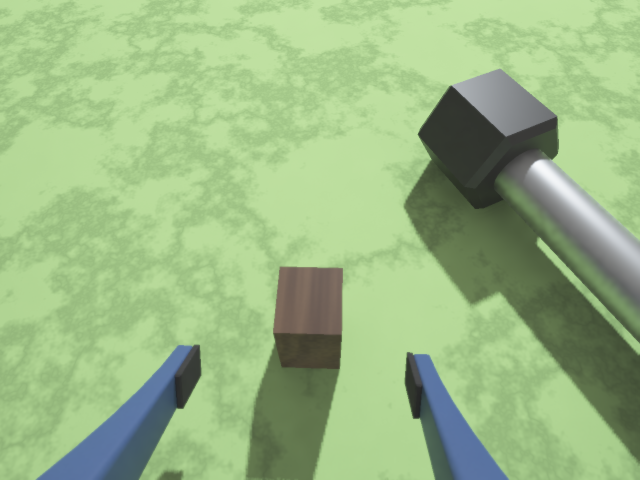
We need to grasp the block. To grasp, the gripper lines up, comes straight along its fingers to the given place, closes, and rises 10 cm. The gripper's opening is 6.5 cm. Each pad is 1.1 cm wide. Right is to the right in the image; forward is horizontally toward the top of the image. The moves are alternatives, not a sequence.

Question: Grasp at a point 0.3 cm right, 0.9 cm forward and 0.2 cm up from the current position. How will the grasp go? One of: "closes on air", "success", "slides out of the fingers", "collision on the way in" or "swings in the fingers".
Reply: success

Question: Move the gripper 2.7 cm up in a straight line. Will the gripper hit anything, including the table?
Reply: No

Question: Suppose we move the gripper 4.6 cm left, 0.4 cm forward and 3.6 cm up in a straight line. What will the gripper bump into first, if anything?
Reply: Nothing

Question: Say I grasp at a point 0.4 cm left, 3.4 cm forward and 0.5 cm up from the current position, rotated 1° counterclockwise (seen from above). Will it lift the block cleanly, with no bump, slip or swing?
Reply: Yes

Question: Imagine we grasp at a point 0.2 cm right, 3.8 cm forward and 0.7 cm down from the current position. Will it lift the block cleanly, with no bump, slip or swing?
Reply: Yes.

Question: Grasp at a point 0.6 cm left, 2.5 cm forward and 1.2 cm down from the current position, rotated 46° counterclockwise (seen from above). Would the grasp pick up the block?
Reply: Yes

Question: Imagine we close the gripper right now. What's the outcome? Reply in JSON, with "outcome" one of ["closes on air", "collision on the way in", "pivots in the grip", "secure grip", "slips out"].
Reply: {"outcome": "closes on air"}

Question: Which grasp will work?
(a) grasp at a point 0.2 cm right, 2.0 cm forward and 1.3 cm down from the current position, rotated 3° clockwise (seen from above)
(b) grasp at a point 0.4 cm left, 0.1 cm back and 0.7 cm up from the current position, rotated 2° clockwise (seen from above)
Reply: (a)

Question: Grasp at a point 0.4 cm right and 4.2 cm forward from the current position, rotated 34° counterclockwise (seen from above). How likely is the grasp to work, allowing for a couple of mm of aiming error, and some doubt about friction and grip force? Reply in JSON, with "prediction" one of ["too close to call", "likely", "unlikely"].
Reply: {"prediction": "too close to call"}
